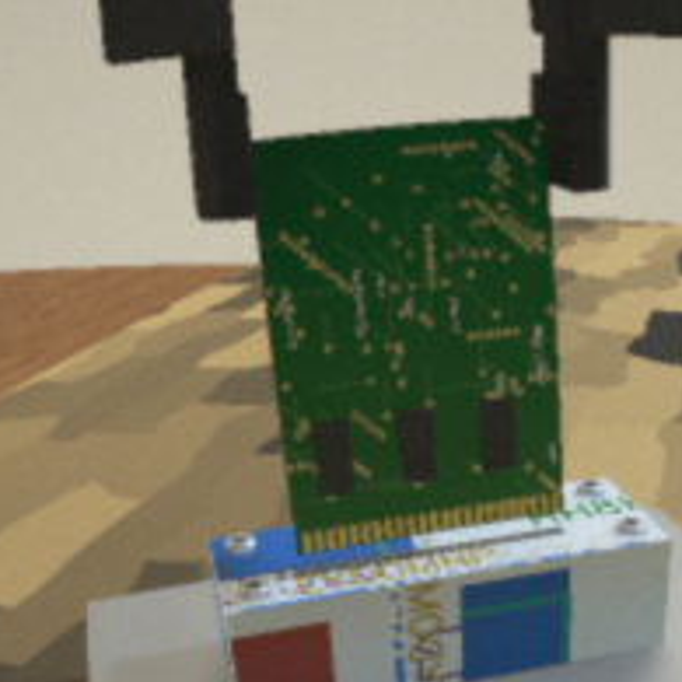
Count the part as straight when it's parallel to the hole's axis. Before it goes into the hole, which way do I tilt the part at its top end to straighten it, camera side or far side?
Camera side

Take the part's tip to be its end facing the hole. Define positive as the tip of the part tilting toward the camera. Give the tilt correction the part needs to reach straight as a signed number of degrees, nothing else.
-4

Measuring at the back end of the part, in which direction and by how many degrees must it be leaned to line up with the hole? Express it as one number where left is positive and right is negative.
-2°

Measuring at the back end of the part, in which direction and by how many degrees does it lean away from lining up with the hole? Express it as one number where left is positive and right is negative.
+2°
